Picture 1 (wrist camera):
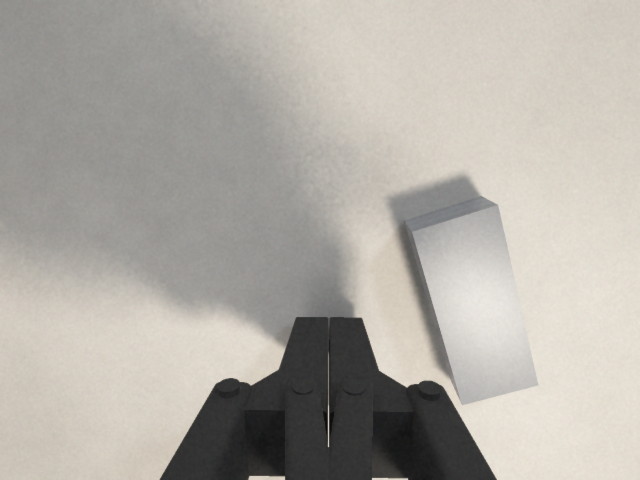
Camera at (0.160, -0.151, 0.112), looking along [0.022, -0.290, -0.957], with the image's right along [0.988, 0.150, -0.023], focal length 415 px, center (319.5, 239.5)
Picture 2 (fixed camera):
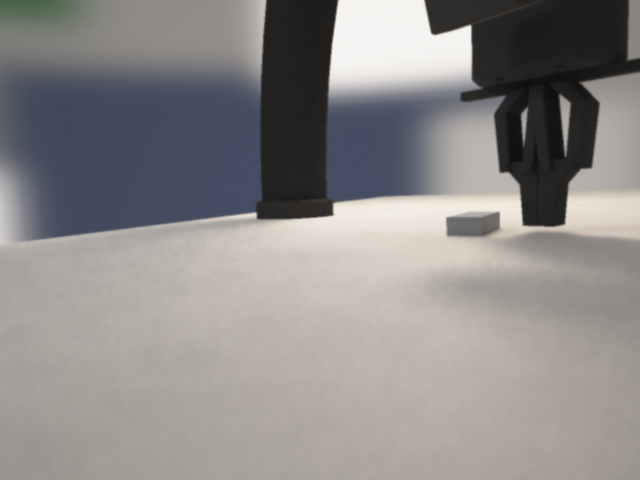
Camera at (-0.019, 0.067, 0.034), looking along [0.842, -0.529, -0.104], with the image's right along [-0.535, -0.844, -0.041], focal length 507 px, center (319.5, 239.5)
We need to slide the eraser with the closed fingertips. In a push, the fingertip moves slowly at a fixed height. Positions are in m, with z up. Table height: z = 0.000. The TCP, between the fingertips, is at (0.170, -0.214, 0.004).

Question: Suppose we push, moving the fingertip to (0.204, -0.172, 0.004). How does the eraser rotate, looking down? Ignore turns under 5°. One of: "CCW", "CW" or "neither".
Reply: CW

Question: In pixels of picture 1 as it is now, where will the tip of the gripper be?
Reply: (480, 224)

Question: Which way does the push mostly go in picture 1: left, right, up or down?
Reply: right

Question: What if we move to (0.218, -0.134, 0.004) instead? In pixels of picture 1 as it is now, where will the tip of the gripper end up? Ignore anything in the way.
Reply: (580, 79)
